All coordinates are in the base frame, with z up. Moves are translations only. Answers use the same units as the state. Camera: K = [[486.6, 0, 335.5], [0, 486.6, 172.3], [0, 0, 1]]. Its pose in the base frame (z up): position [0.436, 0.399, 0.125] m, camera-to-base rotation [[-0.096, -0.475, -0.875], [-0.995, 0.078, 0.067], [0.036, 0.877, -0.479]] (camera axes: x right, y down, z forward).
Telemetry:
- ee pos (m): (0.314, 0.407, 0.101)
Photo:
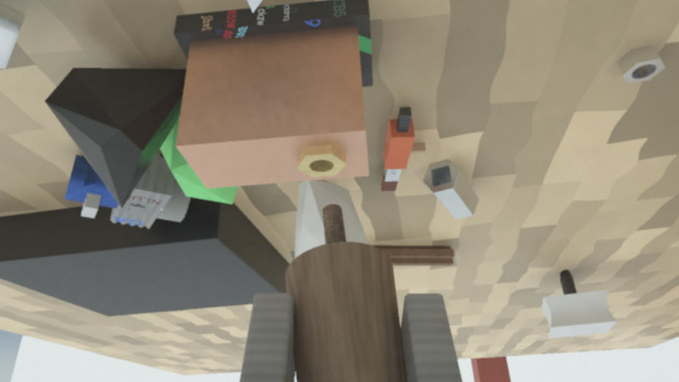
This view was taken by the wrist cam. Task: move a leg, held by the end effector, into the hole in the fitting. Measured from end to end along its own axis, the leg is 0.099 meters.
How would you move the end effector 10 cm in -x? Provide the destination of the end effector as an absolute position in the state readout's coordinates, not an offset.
(0.214, 0.407, 0.101)

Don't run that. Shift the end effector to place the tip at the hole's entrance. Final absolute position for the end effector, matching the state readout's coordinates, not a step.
(0.317, 0.410, 0.087)
